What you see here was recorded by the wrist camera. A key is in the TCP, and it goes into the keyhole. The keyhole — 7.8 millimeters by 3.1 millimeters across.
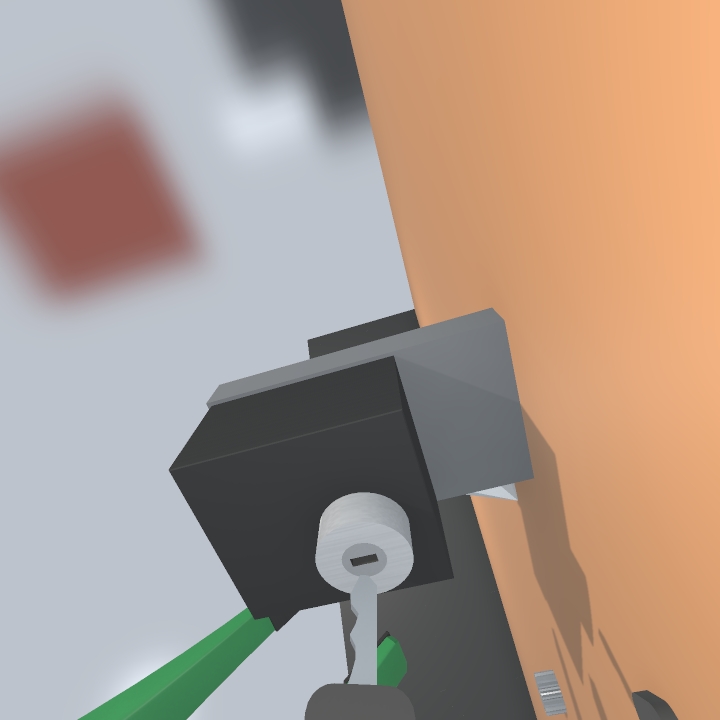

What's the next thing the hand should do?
Tilt the key's rear end 3 degrees toward the camera, pivoting on its tip. Turn it 18 degrees counterclockwise, as seen from its rear end. Then slide it straight in.
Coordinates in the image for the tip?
(364, 578)
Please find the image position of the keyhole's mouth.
(364, 560)
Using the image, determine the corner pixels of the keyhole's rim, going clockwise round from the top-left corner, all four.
(349, 559), (375, 553), (378, 561), (352, 566)
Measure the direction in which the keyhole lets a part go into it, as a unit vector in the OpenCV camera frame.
[0.01, -0.39, 0.92]
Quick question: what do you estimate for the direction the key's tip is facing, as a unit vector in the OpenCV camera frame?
[0.03, -0.43, 0.90]
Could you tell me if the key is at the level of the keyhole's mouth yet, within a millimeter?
No
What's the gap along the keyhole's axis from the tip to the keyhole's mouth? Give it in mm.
6.1 mm
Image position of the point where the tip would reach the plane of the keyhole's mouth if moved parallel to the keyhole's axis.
(364, 560)
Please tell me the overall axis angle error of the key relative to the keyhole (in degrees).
3 degrees
